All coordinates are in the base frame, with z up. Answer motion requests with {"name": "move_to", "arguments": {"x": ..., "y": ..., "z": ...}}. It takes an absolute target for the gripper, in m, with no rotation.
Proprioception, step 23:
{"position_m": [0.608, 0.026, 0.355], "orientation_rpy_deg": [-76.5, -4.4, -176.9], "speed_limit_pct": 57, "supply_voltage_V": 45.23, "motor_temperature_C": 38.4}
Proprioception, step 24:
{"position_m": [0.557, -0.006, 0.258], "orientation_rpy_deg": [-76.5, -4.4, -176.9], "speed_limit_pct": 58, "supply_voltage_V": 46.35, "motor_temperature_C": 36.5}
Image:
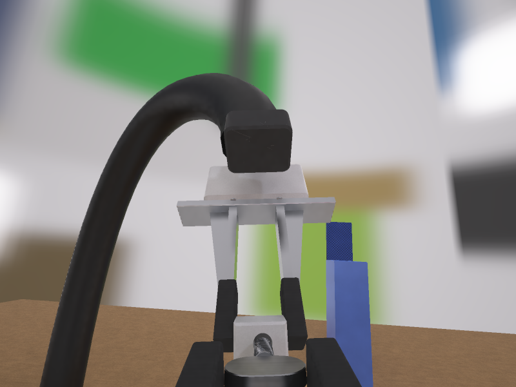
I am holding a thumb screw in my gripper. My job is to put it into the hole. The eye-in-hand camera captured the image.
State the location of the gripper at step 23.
[0.608, 0.026, 0.355]
